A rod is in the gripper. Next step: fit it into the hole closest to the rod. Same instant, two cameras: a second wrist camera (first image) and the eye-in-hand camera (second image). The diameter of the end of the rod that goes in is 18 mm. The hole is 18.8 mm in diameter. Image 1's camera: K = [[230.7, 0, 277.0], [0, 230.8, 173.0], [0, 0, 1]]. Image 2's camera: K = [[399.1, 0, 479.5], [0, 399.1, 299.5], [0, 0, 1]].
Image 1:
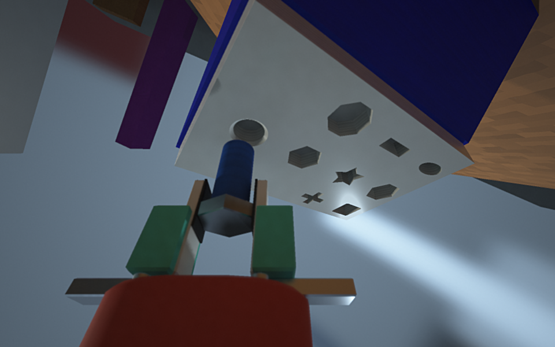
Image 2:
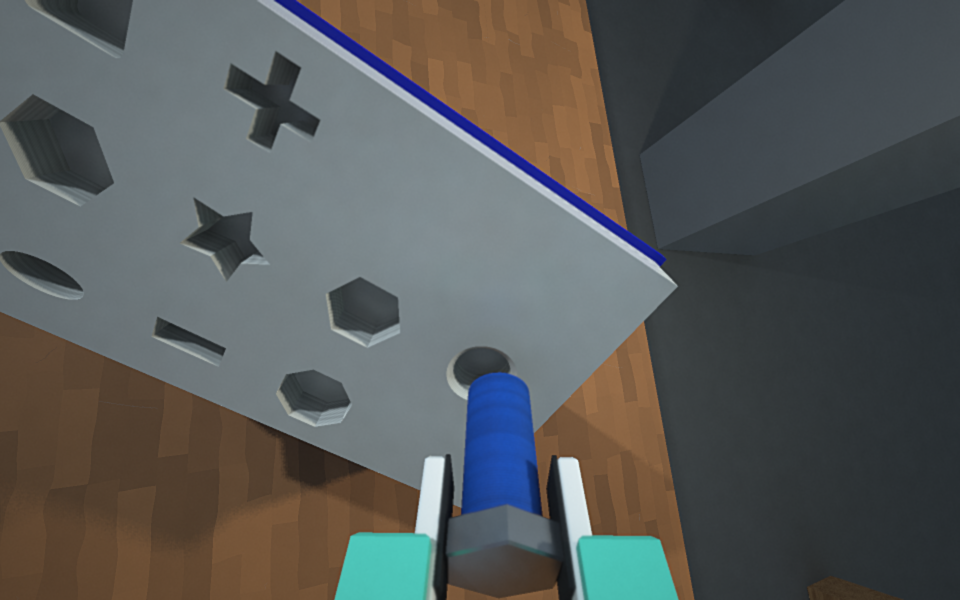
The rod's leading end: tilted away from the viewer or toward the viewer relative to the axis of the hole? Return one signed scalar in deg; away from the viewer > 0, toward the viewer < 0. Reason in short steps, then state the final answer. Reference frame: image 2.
If it were straight, the rod would be seen about 41° from end-on
It's seen about 48° from end-on
Its back end leans 48 - 41 = 7° away from the viewer, so its leading end points toward the viewer
Answer: -7

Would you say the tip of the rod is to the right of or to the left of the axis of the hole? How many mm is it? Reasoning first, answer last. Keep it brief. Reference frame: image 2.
Leading end at (498, 394), hole at (481, 375)
Gap along the axis ≈ 11.9 mm
Pushed straight in, it lands at (497, 369)
Its miss has a component of 16.1 px to the right
Scale that way ≈ 3.12 px/mm
Offset = 16.1 / 3.12 = 5.2 mm
Answer: Right, 5.2 mm

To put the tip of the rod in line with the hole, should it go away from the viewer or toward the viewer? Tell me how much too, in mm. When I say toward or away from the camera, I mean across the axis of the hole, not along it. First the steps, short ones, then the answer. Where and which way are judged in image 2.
Image 2: leading end at (498, 394), hole at (481, 375)
Image 1: leading end at (238, 151), hole at (248, 133)
Let g be the gap along the axis, d the offset away from image 2's camera, and s the offset to the right in image 2
s ≈ 5.2 mm
In image 2 it looks 5.3 mm out along the axis: 0.62 g + 0.78 d - 0.02 s = 5.3
In image 1 it looks 10.8 mm out along the axis: 0.72 g - 0.69 d + 0.12 s = 10.8
Solving: g = 11.8 mm, d = -2.4 mm
Answer: Away, 2.4 mm
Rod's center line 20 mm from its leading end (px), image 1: (234, 178)
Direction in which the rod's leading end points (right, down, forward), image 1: [0.00, -0.75, 0.67]
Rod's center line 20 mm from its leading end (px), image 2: (500, 455)
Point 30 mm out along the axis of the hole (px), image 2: (479, 449)
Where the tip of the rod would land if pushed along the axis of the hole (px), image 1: (240, 136)

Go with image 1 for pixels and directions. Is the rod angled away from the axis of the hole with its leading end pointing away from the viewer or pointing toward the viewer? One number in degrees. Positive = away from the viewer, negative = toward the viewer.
+7

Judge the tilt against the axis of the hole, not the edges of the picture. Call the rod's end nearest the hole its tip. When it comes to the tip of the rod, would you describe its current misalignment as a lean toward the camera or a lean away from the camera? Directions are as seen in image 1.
Away

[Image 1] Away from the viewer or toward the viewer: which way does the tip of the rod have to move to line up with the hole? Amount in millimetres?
Toward, 3.4 mm
